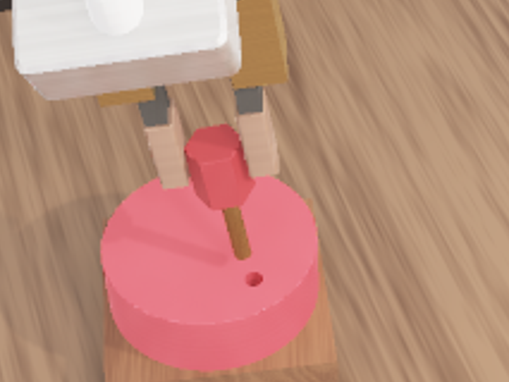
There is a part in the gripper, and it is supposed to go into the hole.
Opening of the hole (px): (253, 279)
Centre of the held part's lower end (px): (242, 253)
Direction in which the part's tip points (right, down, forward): [0.08, 0.71, 0.70]
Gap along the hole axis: 9 mm
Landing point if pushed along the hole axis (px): (244, 268)
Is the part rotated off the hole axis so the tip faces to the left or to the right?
Right
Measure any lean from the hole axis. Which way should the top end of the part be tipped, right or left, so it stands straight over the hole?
It should be tipped right.
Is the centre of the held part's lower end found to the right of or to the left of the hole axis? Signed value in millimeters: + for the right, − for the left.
-3
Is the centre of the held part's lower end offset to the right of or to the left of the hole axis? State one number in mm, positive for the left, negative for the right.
+3
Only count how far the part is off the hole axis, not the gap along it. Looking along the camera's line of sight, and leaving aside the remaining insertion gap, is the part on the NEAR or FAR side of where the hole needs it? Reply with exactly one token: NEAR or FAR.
FAR
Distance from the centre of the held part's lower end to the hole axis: 7 mm
